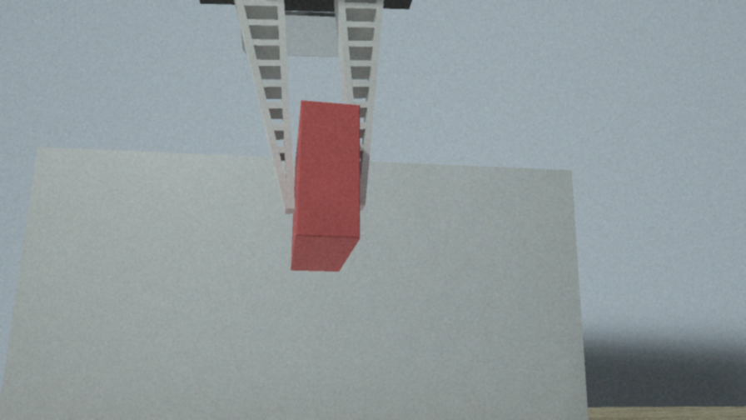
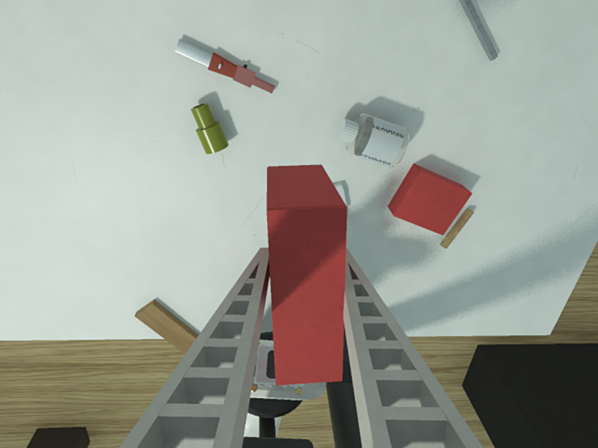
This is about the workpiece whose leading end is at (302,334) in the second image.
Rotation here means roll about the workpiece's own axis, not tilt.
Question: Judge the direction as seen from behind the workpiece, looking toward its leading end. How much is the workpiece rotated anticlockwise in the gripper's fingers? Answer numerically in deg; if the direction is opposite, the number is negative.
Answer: 5
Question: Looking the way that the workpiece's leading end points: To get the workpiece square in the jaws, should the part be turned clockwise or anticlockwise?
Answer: clockwise
